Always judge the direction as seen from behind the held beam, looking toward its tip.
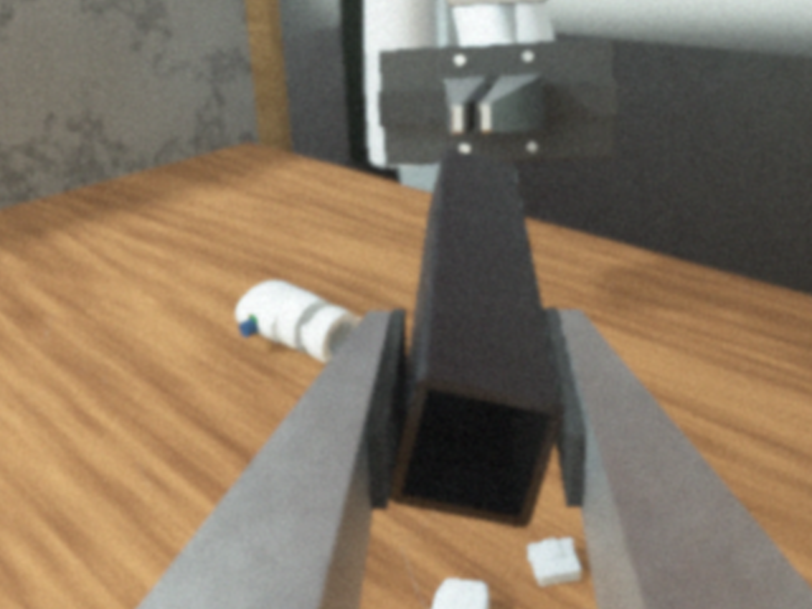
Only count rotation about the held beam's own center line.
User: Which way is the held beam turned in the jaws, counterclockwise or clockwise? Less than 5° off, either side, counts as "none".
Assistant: clockwise
